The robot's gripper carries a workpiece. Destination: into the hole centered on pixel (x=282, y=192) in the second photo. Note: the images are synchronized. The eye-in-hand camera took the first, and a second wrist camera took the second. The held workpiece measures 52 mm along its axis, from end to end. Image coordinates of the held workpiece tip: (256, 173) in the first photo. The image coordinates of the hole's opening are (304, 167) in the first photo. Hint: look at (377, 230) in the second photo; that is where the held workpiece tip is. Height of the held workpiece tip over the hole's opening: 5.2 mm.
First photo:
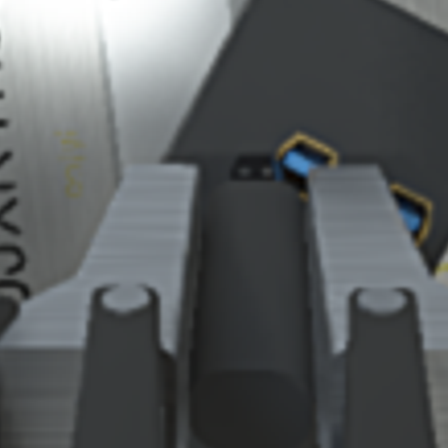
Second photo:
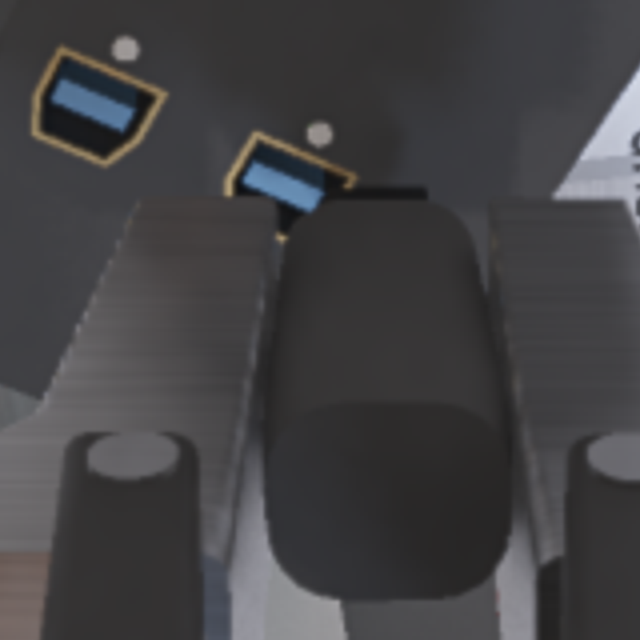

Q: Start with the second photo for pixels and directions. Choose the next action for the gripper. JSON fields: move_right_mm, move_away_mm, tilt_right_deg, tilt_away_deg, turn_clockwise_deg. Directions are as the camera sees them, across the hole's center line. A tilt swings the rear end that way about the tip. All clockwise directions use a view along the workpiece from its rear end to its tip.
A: {"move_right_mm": -7.8, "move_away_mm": 0.3, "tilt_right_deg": 0, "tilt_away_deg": 20, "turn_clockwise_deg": 28}
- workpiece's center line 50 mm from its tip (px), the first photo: (250, 401)
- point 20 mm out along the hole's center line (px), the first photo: (310, 192)
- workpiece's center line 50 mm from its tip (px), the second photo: (388, 488)
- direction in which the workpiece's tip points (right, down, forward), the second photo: [0.00, -0.10, 1.00]
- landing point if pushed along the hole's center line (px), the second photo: (376, 192)
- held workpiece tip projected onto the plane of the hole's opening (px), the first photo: (256, 167)
